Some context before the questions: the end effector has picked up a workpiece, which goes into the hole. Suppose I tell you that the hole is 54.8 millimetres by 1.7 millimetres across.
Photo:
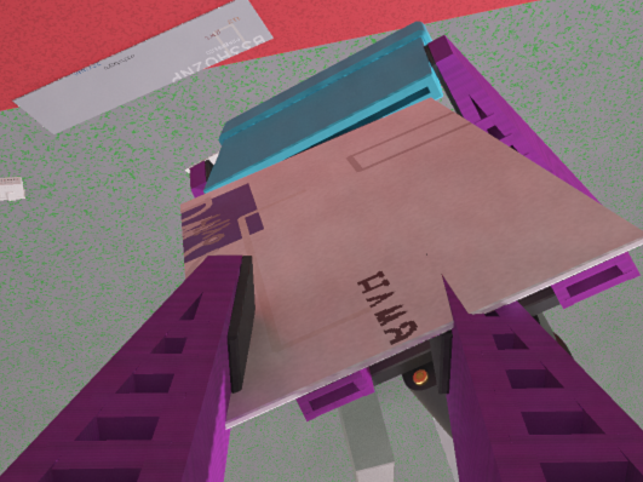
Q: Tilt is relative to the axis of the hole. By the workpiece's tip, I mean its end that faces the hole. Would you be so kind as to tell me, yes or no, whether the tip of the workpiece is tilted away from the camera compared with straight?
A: Yes

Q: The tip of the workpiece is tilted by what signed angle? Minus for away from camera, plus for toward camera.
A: -8°

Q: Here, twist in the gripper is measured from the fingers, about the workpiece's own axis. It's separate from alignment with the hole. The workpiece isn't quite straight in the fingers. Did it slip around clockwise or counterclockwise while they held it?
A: It slipped around counterclockwise, 21 degrees.

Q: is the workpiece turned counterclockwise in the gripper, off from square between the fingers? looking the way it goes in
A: yes

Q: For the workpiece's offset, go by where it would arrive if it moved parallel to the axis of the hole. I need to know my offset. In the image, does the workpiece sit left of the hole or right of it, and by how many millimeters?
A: Left of it, 2.5 mm

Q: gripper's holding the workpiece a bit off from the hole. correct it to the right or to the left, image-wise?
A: to the right

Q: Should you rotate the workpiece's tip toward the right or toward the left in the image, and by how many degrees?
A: Toward the right, 11°

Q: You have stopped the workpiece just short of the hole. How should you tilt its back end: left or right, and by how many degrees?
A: Left, 11°

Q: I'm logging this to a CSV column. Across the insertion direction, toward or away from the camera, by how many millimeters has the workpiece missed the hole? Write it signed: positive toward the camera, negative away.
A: 6.6

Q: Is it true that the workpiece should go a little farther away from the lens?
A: Yes

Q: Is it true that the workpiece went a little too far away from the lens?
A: No

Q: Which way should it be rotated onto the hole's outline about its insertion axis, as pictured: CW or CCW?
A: CCW
